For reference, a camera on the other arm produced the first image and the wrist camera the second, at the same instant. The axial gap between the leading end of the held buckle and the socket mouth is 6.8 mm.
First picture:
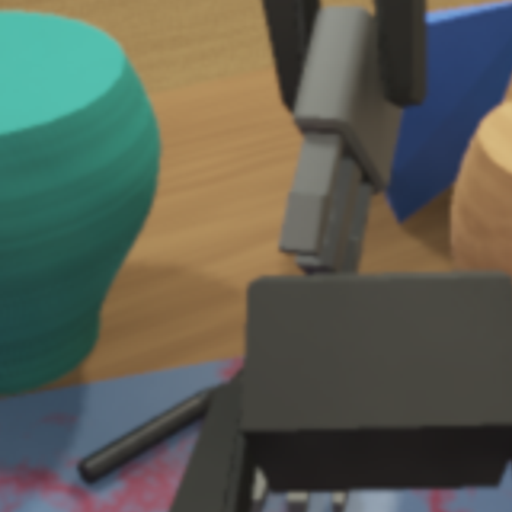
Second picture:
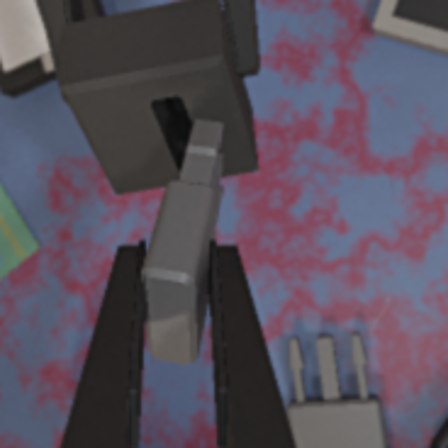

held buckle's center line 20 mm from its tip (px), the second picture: (188, 243)
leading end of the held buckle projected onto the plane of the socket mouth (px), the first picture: (316, 321)
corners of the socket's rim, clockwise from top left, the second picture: (148, 101), (181, 95), (208, 167), (178, 172)

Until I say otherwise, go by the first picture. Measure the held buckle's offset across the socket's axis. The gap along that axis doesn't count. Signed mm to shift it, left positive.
-5.8 mm
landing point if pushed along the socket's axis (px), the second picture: (208, 129)
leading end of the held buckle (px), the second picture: (209, 157)

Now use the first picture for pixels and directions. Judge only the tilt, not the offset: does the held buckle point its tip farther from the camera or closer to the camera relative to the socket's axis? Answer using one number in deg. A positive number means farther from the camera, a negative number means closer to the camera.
7

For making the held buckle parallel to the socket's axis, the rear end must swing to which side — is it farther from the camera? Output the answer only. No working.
yes

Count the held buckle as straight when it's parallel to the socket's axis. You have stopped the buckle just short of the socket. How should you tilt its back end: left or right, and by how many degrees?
Left, 11°

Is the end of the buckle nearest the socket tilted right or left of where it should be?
left
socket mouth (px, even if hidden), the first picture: (360, 320)
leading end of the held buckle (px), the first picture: (317, 273)
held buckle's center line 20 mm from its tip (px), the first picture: (345, 140)
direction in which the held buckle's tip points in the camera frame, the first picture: [-0.18, 0.90, -0.40]
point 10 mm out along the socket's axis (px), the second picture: (180, 176)

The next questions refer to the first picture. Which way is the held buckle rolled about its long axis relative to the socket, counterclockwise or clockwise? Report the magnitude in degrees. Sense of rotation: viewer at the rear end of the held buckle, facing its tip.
12° clockwise

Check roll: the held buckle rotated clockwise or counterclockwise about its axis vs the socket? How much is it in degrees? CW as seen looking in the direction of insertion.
12° clockwise
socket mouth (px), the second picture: (180, 135)
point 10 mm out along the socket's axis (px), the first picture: (359, 251)
